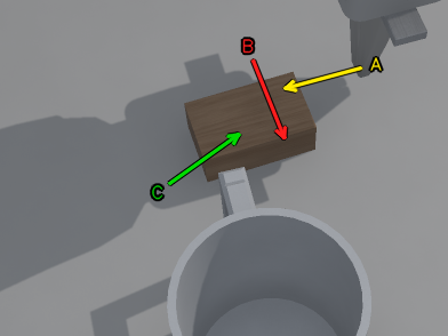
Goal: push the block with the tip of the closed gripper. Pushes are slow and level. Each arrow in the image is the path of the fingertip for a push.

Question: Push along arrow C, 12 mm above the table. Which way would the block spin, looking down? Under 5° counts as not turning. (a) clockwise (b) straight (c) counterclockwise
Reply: b
